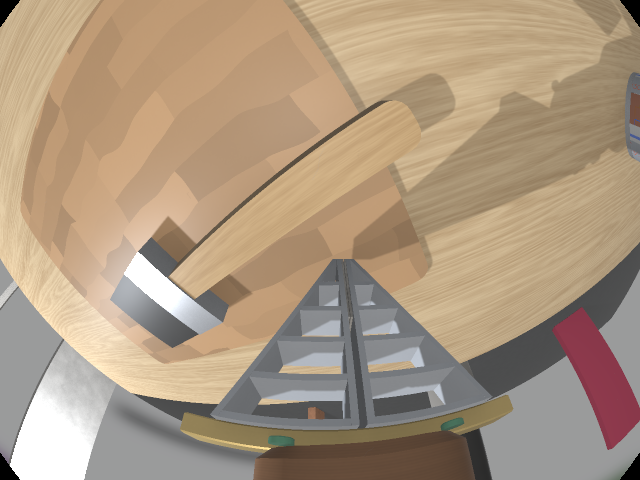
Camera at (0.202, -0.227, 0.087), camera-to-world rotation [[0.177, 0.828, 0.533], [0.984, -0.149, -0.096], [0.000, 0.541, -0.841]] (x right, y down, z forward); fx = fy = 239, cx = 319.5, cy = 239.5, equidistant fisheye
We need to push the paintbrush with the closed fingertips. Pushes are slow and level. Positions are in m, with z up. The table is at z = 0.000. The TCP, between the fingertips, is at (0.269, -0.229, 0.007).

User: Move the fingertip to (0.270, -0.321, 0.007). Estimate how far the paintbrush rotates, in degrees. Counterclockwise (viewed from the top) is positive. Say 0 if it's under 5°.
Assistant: 0
